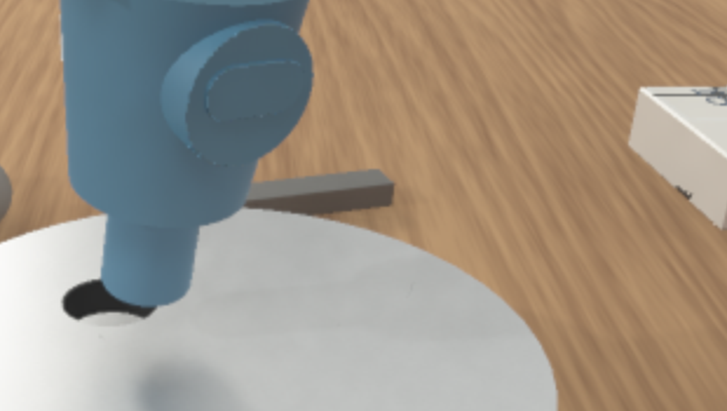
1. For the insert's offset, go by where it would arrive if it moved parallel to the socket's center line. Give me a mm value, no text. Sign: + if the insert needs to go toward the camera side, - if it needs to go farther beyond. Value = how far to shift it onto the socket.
-7
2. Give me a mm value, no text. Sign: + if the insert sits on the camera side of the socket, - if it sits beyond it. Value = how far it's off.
7
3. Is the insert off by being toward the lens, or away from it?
Toward the lens, 7 mm.
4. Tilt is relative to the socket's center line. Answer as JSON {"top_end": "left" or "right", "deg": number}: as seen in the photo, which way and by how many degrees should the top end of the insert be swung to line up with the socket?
{"top_end": "left", "deg": 6}
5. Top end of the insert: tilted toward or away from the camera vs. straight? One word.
toward
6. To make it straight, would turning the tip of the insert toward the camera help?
Yes
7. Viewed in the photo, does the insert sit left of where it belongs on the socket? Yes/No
No
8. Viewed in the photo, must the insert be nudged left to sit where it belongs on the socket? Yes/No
Yes
